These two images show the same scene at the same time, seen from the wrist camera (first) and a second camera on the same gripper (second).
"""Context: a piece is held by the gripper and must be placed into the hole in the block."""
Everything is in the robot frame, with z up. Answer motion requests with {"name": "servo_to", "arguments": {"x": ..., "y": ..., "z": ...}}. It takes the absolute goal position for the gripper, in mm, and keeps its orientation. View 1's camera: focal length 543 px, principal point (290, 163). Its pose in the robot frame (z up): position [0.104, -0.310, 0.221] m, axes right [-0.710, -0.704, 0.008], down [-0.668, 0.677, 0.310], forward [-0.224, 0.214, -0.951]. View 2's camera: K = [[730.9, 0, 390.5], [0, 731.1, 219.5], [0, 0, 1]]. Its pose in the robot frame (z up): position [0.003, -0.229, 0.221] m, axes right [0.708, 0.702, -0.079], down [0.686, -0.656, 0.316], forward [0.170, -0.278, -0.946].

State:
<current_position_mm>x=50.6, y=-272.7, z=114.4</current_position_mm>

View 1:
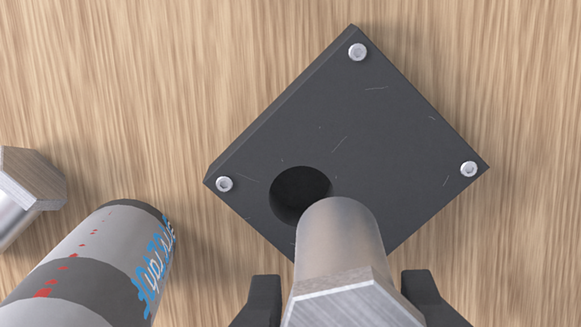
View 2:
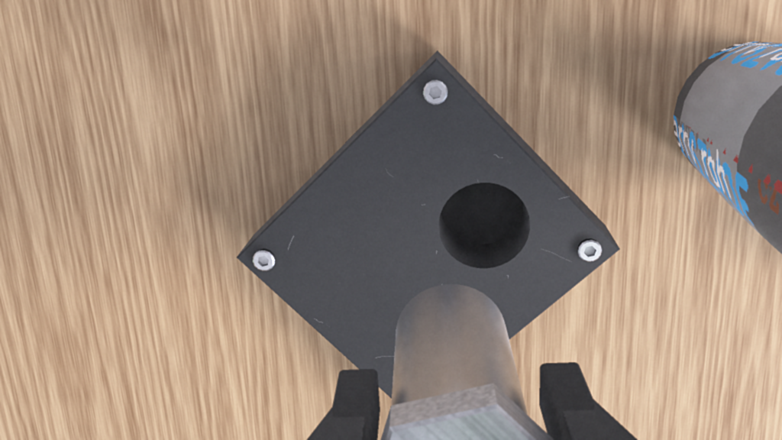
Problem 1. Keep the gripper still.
{"name": "servo_to", "arguments": {"x": 50.6, "y": -272.7, "z": 114.4}}
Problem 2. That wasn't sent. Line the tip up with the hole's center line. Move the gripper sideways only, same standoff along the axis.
{"name": "servo_to", "arguments": {"x": 51.2, "y": -261.8, "z": 114.4}}
